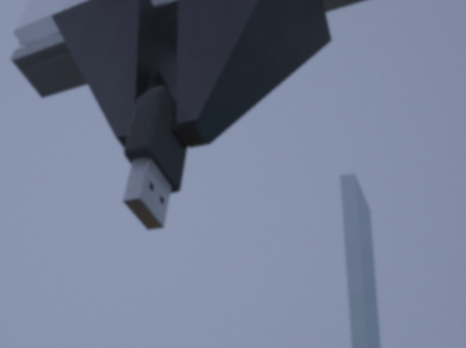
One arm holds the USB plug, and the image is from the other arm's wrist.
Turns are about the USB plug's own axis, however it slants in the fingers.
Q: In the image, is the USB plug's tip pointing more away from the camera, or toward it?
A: Toward
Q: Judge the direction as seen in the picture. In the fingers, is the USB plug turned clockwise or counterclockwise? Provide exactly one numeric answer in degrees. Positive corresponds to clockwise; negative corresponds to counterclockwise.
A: -2
